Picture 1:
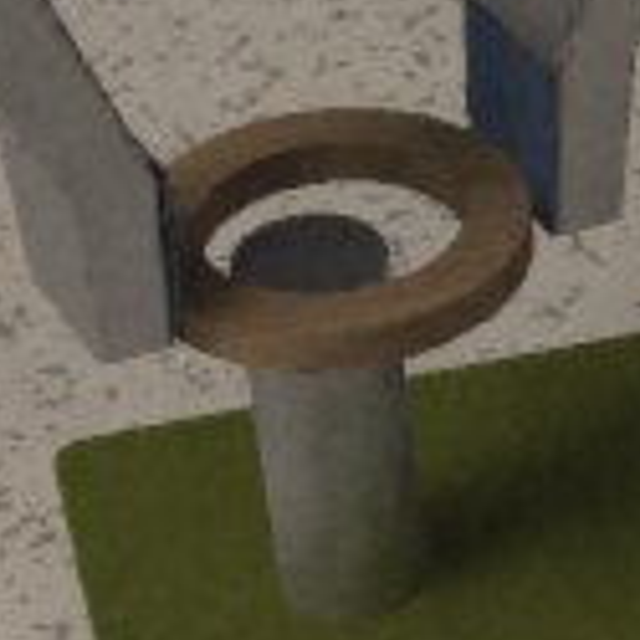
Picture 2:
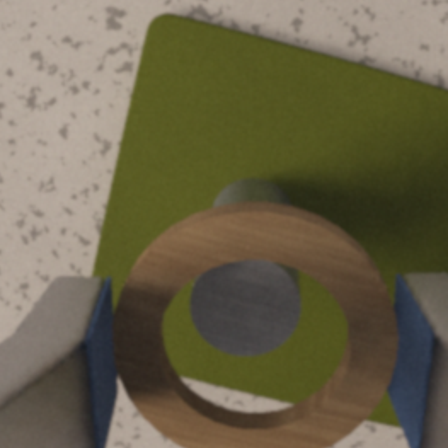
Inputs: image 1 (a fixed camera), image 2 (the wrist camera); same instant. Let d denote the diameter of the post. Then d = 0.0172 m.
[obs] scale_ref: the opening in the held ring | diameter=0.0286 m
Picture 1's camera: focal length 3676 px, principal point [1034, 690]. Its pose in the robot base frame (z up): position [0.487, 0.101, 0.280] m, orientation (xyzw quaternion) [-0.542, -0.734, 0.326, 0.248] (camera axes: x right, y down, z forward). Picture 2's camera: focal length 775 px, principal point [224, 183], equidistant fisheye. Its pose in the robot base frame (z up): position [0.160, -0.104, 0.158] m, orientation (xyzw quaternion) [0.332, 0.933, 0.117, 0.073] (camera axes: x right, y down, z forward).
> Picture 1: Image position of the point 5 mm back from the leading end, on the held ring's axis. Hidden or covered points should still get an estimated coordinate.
[330, 217]
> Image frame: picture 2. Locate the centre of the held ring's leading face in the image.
[254, 334]
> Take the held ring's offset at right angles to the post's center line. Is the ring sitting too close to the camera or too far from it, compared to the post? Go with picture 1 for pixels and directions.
Too close
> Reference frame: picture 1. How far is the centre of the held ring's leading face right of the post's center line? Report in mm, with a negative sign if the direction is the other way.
+3
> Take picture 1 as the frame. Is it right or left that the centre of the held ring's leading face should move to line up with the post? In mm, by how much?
left, 3 mm
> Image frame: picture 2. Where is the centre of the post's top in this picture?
[245, 307]
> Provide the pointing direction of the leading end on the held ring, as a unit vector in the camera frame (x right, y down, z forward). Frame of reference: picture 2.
[0.06, -0.27, 0.96]
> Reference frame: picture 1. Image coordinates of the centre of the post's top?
[309, 257]
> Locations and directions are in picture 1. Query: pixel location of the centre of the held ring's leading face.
[335, 255]
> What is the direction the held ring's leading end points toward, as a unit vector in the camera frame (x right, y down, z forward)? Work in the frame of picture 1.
[-0.01, 0.75, 0.66]
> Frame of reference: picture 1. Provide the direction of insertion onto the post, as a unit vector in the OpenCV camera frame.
[-0.01, 0.75, 0.66]
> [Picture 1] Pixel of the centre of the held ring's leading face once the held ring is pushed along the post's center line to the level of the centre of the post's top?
[337, 269]
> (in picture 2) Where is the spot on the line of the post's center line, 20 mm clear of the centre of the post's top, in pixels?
[239, 370]
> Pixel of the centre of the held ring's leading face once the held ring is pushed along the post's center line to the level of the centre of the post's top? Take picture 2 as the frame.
[255, 329]
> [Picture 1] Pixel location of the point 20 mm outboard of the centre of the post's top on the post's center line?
[286, 99]
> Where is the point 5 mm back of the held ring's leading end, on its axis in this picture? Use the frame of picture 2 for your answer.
[254, 349]
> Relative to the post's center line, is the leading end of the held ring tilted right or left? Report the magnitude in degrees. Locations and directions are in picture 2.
0 degrees
